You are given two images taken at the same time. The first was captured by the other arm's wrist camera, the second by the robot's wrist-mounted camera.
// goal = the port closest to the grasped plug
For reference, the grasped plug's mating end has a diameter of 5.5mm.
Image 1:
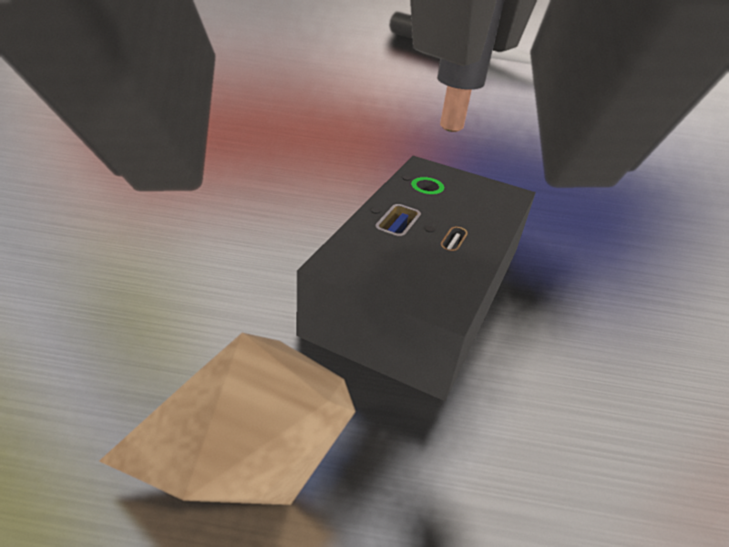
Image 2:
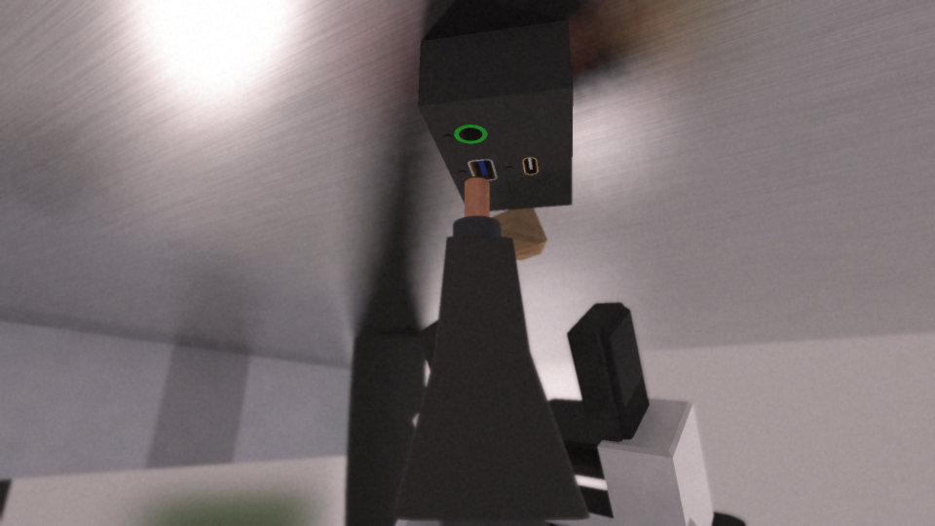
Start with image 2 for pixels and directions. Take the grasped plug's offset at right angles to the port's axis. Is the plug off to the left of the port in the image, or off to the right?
It's off to the right.
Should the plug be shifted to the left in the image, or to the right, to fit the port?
It should be shifted to the left.
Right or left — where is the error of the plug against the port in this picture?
Right
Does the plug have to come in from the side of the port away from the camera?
No
